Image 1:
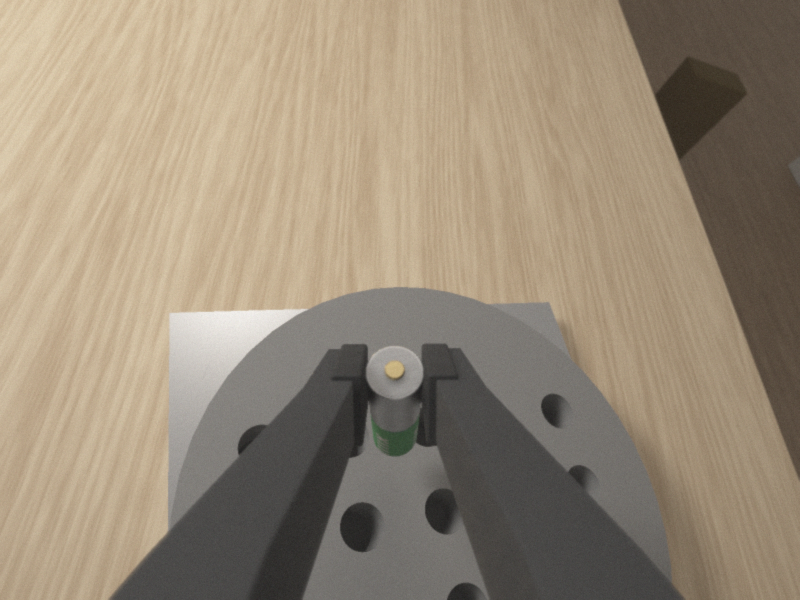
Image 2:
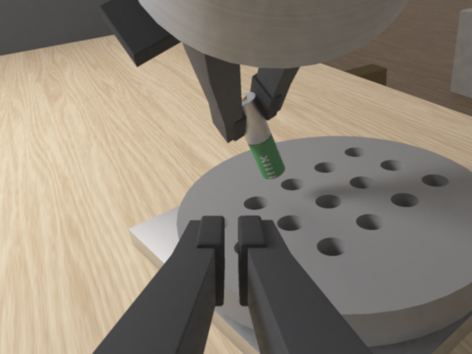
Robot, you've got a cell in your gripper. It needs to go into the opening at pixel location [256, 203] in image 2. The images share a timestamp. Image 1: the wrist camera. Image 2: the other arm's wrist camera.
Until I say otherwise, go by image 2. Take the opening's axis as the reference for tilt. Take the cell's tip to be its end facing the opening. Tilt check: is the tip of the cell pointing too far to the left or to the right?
right
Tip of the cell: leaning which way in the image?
Right
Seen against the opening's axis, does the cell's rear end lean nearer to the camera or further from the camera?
nearer
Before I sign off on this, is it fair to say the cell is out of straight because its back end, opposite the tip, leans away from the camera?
No
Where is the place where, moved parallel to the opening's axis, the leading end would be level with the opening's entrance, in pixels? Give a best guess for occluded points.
[276, 200]
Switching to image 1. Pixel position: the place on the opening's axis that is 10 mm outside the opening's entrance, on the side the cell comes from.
[355, 427]
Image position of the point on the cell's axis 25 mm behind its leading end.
[394, 407]
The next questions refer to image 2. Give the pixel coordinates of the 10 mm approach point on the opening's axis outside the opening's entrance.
[254, 188]
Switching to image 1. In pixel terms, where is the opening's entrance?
[348, 436]
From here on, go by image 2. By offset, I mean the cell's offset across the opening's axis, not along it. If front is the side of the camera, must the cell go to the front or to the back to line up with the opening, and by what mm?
To the front, 1.1 mm.
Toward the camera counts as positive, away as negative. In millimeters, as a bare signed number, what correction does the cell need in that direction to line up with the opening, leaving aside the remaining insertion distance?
1.1
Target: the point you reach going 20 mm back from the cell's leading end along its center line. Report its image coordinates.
[262, 144]
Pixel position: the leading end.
[273, 171]
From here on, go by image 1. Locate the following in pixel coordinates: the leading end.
[395, 434]
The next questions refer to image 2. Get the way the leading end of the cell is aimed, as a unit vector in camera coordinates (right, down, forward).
[0.37, 0.75, 0.55]
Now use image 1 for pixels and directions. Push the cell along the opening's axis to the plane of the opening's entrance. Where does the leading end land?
[378, 450]
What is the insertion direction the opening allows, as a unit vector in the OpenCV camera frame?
[-0.30, 0.50, 0.81]
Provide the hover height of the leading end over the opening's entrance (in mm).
19.5
